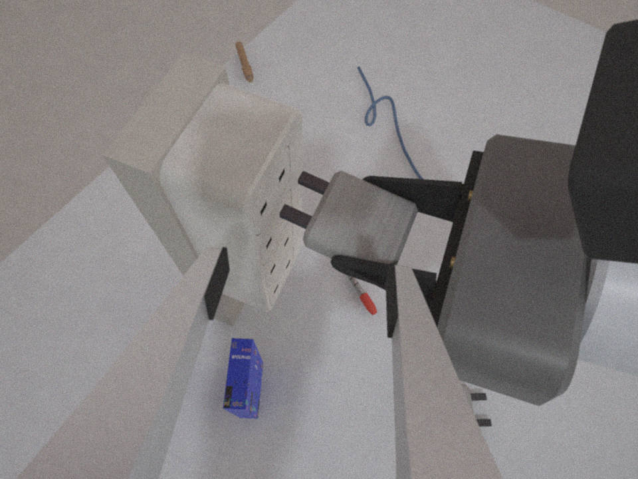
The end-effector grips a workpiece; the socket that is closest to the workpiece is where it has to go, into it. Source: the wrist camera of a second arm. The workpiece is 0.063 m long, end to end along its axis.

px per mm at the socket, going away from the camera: 0.5
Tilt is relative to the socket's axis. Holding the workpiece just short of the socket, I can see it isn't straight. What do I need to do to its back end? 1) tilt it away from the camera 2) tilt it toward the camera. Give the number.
2
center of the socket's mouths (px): (272, 191)
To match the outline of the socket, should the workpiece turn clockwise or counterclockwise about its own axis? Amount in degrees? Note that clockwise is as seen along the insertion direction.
clockwise, 1 degree
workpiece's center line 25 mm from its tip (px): (334, 213)
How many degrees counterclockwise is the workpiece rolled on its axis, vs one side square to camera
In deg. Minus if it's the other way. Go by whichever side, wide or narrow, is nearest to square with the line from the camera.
-27
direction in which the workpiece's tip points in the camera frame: [-0.91, -0.42, 0.06]
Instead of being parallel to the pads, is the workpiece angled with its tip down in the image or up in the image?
up
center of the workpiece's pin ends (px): (290, 193)
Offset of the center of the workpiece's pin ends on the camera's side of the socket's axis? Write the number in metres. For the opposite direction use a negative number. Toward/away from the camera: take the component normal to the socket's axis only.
-0.002
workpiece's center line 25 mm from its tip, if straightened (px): (335, 210)
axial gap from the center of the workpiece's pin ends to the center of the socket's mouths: 0.009 m
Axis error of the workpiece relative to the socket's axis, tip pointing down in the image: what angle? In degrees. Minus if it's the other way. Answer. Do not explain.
-4
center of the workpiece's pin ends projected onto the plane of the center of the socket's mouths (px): (275, 187)
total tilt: 6 degrees
